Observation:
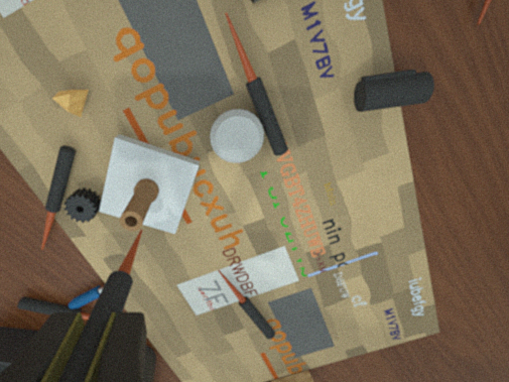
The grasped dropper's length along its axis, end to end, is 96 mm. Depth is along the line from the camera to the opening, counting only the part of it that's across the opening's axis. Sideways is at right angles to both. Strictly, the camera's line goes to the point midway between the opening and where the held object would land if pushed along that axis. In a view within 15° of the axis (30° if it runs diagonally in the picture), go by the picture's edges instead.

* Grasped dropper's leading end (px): (141, 230)
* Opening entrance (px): (131, 221)
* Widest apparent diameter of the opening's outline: 13 px
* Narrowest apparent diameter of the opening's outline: 11 px
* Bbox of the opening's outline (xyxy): [124, 215, 137, 226]
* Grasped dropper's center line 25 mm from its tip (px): (130, 256)
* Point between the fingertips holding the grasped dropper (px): (99, 324)
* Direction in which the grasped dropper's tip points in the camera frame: [0.00, -0.44, 0.90]
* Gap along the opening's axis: 11.6 mm
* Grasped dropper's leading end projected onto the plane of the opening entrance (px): (145, 220)
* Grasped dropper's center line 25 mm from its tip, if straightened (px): (130, 256)

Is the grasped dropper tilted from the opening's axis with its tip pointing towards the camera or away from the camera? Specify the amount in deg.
0 degrees

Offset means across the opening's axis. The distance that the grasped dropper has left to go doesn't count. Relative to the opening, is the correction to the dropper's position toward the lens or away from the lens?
Away from the lens

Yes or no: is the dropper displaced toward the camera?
Yes

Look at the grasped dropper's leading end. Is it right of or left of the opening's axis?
Right

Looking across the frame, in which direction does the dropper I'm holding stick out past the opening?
To the right.
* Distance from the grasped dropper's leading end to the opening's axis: 8.9 mm
